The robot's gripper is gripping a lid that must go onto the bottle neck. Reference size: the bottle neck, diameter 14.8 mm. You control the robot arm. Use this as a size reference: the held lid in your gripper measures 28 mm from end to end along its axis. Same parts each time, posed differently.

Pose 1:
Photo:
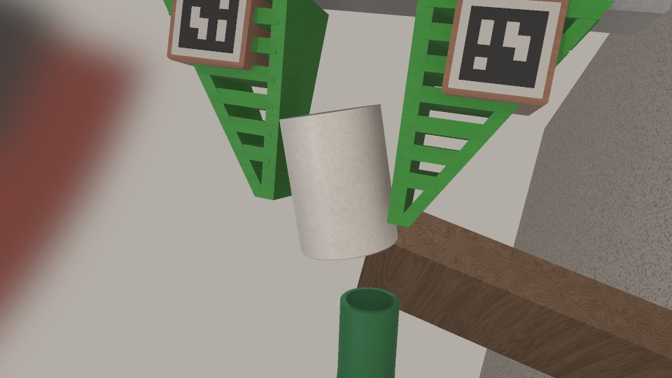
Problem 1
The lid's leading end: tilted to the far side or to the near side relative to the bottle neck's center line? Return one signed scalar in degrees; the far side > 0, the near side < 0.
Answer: -3

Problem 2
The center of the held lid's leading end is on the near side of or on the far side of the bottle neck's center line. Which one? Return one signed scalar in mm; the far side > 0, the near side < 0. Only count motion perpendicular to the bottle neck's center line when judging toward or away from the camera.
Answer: -15

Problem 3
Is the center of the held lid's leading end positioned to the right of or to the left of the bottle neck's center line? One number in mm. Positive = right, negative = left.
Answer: -5

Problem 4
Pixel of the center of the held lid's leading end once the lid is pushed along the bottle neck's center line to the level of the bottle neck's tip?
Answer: [345, 329]

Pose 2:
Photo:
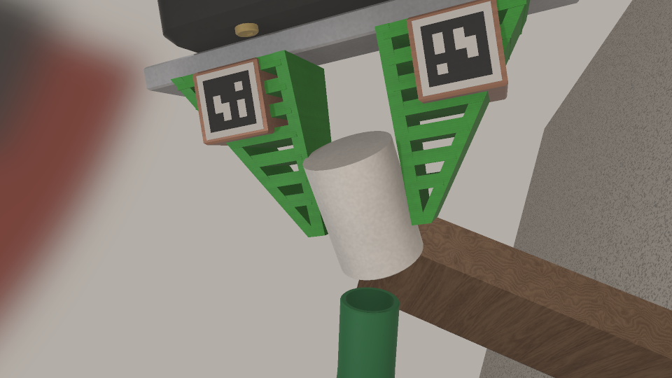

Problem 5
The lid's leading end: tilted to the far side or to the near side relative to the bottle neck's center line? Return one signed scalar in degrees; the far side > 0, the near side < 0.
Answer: 11

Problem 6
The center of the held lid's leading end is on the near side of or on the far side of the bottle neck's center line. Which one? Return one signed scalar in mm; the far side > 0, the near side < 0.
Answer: -2

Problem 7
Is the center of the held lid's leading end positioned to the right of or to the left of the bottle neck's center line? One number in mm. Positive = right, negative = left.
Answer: 2

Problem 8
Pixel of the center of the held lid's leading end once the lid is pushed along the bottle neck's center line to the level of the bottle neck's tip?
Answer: [378, 303]

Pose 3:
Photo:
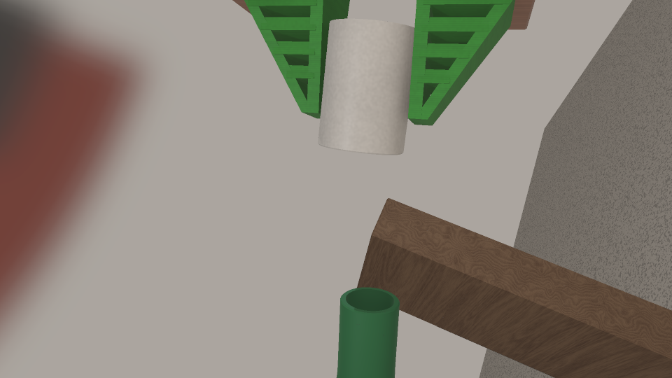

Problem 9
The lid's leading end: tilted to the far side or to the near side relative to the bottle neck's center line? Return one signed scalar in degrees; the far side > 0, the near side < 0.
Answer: -3

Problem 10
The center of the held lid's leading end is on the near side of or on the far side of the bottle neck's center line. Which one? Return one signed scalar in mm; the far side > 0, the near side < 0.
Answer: 3

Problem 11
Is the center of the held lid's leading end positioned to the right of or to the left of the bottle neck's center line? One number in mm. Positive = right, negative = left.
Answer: -4

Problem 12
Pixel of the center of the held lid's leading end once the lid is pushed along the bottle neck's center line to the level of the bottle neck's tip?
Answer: [353, 293]

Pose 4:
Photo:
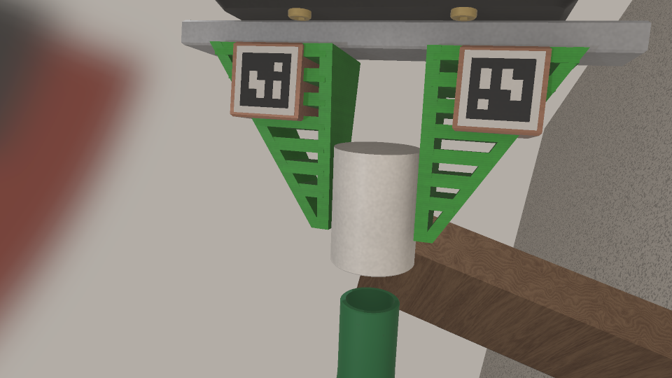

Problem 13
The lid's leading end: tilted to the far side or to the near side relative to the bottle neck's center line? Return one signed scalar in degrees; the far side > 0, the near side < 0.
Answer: 0

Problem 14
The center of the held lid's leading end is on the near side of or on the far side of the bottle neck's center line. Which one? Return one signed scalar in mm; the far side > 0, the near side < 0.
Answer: 0

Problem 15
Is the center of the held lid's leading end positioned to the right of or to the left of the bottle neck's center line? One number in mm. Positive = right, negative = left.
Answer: 0

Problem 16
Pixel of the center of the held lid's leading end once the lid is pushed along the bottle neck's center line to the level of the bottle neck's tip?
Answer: [369, 299]

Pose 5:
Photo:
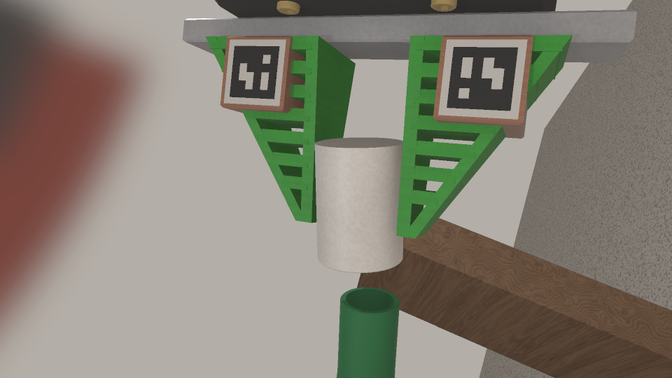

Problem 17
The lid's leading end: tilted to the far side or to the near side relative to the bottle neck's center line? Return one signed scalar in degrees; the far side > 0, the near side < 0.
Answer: -1

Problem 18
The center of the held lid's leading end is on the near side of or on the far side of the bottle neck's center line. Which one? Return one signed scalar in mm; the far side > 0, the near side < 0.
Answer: -2

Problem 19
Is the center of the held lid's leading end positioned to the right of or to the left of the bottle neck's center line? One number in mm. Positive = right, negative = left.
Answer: -3

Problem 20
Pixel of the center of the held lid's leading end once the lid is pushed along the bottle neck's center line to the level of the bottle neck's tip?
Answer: [357, 302]

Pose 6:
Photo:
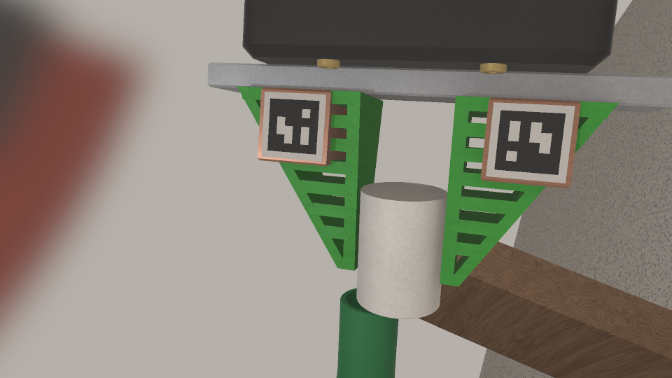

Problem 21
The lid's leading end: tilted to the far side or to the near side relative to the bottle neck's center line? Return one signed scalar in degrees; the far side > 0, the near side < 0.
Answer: 0

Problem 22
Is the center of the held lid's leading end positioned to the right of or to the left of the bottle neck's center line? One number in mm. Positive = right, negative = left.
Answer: 7

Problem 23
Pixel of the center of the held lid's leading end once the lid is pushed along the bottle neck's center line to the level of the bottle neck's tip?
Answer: [397, 301]

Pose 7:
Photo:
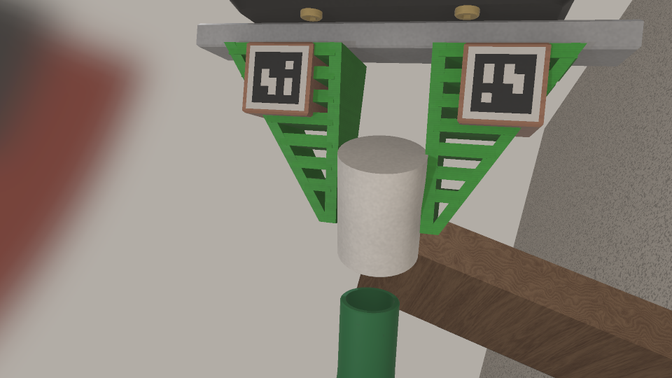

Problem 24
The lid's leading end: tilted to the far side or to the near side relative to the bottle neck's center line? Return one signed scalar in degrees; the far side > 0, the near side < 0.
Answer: 16

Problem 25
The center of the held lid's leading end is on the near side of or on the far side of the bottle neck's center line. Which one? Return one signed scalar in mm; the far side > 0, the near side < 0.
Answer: 5

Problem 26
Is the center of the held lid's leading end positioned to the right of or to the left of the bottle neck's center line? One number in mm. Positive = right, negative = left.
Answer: 1

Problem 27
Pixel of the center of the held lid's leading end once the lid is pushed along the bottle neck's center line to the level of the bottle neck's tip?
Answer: [375, 290]

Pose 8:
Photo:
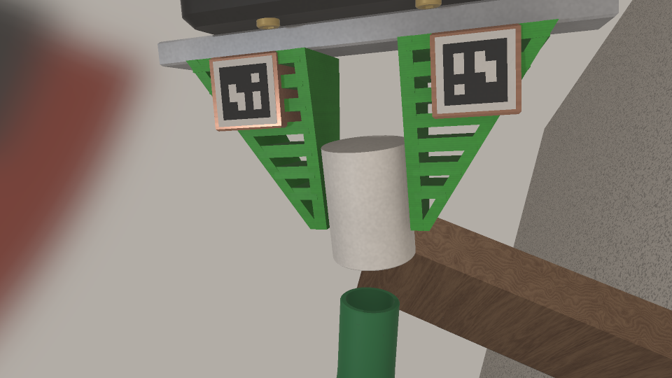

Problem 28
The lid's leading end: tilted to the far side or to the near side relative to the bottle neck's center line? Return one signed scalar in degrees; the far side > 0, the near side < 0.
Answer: 3

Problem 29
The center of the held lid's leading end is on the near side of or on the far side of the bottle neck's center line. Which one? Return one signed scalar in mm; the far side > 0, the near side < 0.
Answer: 2

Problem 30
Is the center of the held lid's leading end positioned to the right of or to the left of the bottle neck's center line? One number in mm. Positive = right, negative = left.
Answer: 0

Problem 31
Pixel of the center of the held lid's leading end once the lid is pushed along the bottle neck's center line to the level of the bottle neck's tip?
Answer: [371, 295]
